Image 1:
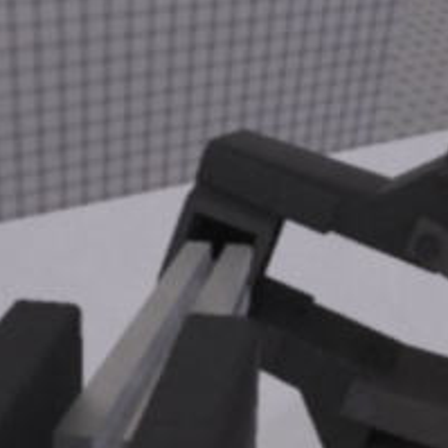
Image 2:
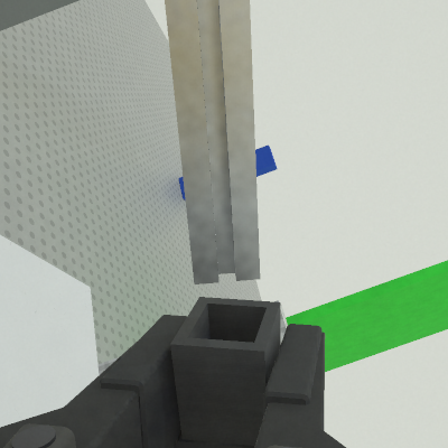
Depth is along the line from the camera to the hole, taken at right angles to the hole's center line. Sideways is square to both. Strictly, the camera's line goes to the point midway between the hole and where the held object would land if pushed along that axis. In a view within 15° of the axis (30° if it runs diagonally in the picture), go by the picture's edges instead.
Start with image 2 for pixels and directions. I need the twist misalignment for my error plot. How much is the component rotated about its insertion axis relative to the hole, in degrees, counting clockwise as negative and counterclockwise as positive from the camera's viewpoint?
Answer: 17°

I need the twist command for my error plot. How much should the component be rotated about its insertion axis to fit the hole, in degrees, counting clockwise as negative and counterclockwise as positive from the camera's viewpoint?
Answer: -17°

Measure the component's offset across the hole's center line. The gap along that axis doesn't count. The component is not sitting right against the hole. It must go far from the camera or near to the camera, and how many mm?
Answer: Far from the camera, by 2 mm.

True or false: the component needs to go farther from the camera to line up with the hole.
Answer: True
